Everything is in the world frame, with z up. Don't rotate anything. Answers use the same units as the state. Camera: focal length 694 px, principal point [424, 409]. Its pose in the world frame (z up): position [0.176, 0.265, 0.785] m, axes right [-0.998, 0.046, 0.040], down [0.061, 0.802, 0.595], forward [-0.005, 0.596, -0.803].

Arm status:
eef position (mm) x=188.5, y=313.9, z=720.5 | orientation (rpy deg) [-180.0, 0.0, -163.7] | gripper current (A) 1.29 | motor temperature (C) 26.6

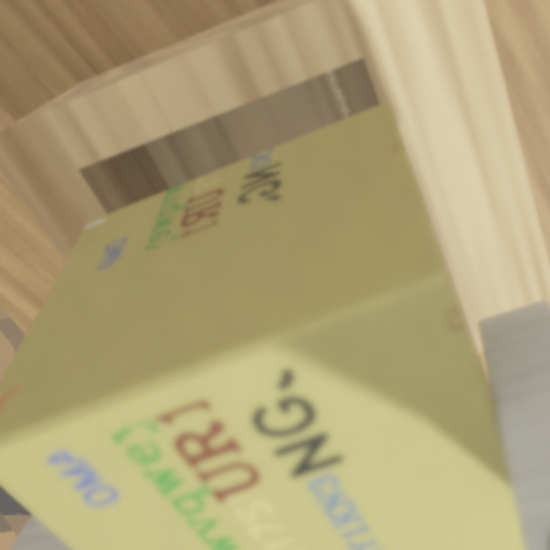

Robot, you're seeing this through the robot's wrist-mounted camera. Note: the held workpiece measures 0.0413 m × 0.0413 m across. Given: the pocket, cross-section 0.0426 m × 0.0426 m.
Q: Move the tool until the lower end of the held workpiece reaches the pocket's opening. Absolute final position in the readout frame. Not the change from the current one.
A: x=191.9, y=311.2, z=712.5

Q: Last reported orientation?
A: [-180.0, 0.0, -163.7]
